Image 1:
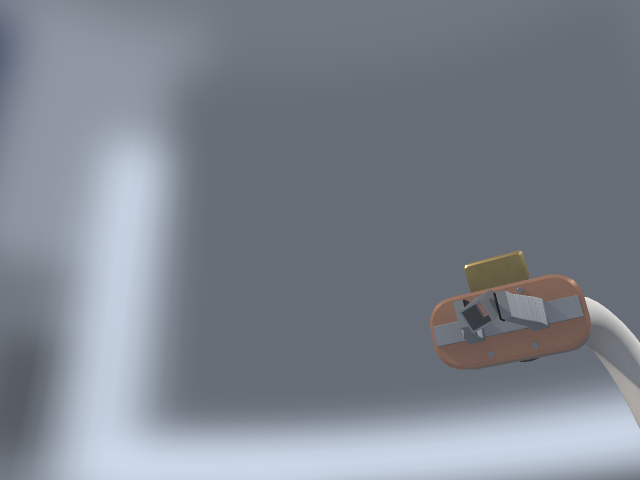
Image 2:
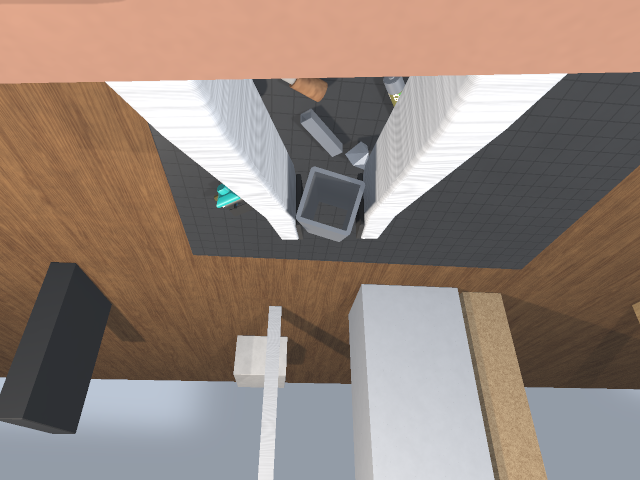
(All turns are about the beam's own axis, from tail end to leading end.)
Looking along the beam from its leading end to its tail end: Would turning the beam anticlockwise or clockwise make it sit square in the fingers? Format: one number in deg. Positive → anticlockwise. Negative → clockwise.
-18
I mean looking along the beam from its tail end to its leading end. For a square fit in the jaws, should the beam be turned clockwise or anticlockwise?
anticlockwise
